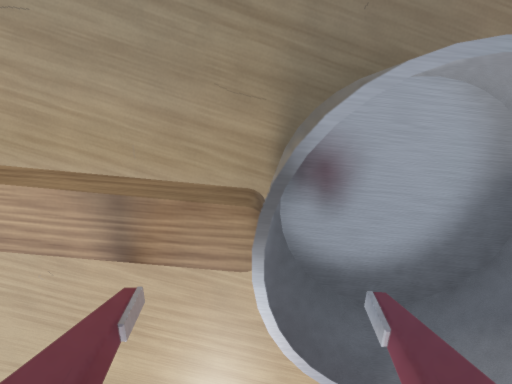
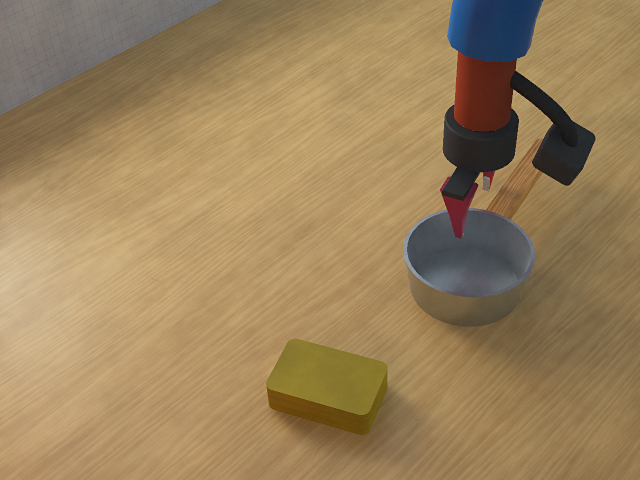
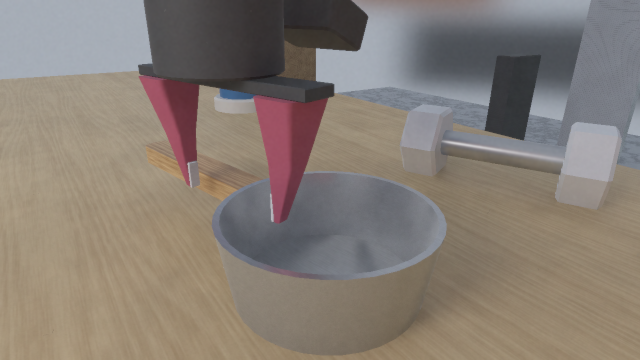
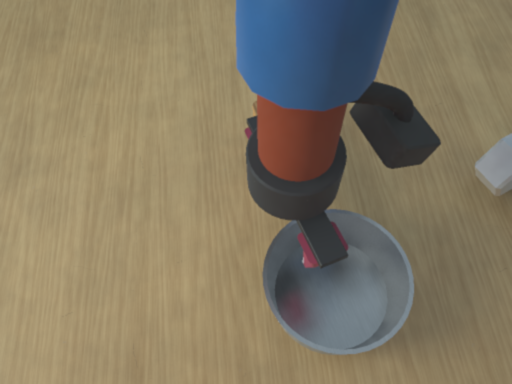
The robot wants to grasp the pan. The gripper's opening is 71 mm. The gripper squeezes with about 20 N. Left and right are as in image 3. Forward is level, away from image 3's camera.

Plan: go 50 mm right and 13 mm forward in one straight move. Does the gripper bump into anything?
Yes.
